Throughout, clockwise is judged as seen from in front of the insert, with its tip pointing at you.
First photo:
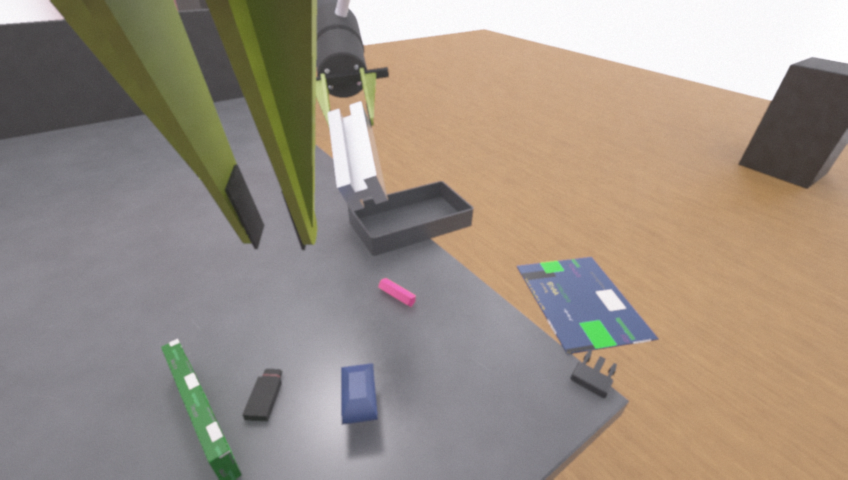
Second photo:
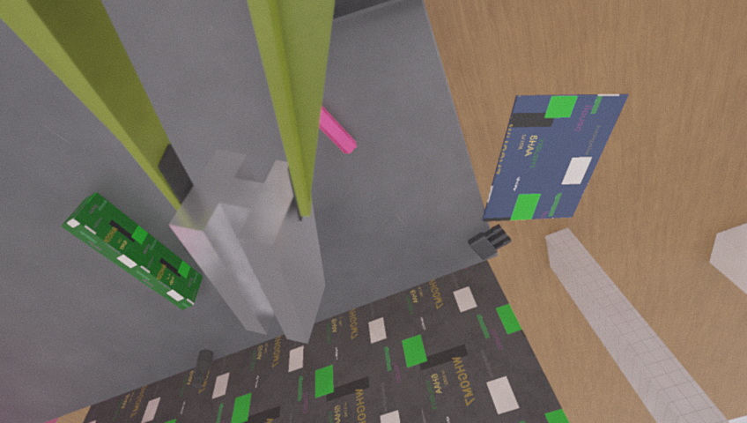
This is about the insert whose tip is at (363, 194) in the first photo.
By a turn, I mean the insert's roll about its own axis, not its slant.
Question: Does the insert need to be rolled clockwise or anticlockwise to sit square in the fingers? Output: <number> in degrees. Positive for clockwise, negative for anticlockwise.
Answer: +12
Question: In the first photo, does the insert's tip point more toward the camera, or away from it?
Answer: toward
